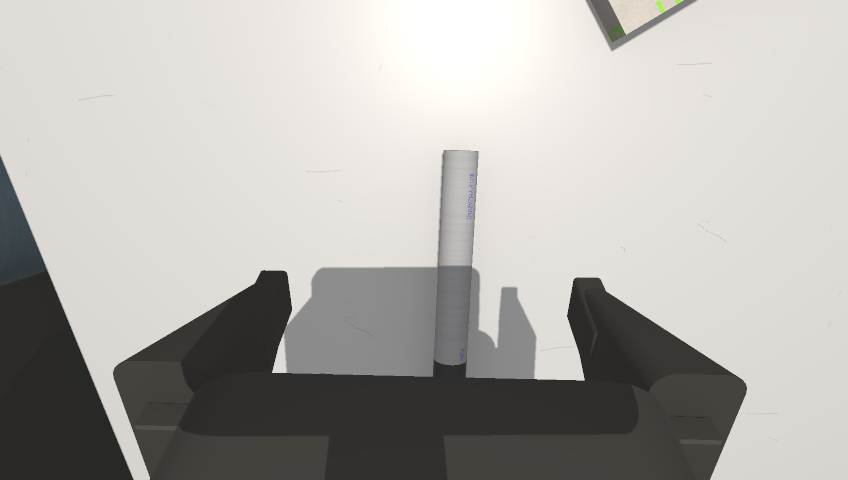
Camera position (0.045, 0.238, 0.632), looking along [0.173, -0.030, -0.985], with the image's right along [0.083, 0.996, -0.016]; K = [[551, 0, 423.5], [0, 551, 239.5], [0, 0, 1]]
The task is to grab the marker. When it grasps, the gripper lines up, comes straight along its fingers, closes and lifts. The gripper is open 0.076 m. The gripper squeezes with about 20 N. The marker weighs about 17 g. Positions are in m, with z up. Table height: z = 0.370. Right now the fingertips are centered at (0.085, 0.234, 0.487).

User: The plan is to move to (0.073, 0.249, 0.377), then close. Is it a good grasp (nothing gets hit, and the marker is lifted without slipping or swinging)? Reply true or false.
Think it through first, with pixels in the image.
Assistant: Open fingertips: (378, 200) and (541, 203)
Their height above the table: 0.007 m
Way in: clear.
The fingers overlap it by 0.012 m from their tips.
Width at the pads: 0.015 m
Once gripped, the pads press on it head-on.
Weight: about 17 g
Center of mass: (453, 299)
The pads can hold that.
Answer: true
